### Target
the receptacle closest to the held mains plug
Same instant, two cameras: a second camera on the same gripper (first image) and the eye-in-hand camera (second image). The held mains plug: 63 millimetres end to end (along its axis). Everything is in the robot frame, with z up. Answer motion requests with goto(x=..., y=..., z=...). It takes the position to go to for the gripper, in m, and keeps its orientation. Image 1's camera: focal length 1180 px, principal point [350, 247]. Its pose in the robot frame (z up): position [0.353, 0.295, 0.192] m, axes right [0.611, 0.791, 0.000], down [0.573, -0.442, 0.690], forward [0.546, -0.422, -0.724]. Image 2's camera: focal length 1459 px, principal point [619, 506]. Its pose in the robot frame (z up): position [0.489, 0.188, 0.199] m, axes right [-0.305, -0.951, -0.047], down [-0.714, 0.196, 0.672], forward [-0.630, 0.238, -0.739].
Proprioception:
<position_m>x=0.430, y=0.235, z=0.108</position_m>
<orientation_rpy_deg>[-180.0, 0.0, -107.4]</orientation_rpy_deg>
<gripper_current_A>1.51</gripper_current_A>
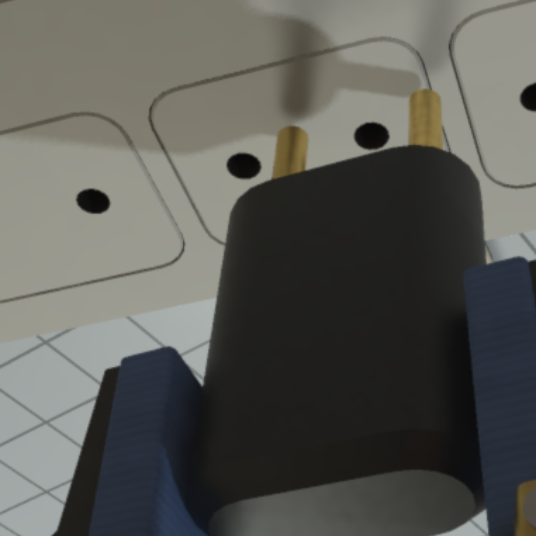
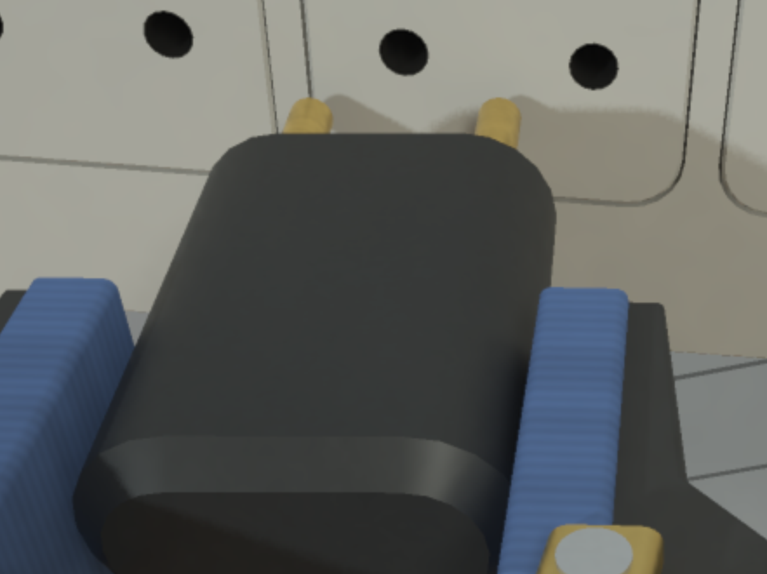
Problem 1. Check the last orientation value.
[-180.0, 0.0, -107.4]

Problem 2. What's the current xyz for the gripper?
x=0.430, y=0.235, z=0.108

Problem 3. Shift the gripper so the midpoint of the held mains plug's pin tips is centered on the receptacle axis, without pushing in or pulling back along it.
goto(x=0.432, y=0.225, z=0.108)

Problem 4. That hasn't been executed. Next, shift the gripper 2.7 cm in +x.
goto(x=0.457, y=0.235, z=0.108)
